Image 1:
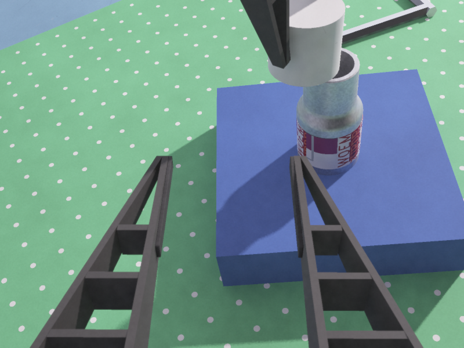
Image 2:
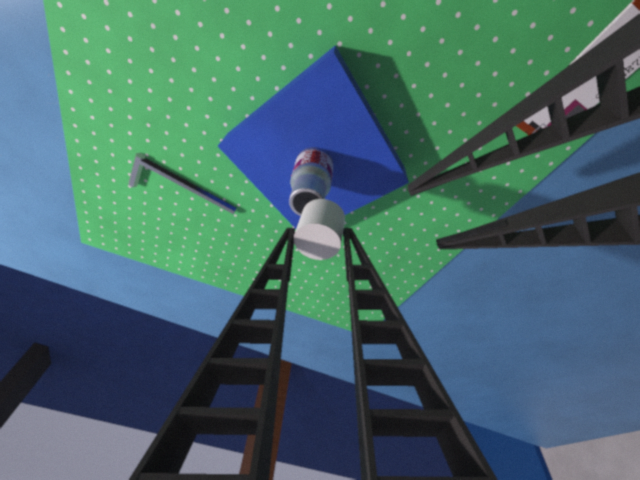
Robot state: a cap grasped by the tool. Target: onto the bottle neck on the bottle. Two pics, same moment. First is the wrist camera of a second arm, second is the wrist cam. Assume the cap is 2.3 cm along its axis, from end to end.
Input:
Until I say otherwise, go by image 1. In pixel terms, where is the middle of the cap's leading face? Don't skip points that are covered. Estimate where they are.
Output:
(303, 65)

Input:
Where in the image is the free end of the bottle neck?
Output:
(330, 63)

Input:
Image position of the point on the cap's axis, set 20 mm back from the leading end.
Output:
(305, 14)

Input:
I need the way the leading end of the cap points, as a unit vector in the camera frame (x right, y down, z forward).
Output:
[0.06, 0.69, 0.73]

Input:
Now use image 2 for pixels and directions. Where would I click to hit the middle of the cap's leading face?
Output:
(323, 216)

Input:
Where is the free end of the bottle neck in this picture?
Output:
(306, 203)

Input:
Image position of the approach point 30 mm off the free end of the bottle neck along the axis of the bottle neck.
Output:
(299, 238)

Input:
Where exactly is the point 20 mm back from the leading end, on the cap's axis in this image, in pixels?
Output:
(317, 239)

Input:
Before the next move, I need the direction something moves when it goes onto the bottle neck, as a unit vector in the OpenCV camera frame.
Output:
[0.08, -0.66, 0.74]

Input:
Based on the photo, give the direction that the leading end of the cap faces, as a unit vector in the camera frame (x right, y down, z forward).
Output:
[0.17, -0.65, 0.74]

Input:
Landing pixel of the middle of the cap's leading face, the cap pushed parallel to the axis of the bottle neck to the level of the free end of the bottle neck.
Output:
(324, 212)

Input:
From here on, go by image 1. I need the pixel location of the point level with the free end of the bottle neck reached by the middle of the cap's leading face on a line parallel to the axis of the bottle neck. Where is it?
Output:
(303, 75)

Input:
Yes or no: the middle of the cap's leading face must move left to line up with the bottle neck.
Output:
No

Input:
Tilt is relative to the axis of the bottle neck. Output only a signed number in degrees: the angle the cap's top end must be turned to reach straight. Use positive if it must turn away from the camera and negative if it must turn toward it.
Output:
-4.1

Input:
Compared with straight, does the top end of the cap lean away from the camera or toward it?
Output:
away

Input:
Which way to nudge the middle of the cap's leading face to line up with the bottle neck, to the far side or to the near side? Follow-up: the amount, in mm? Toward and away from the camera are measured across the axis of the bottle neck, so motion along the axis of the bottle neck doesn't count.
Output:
Far side, 6.3 mm

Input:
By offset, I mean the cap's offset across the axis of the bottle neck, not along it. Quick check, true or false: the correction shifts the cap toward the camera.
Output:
False
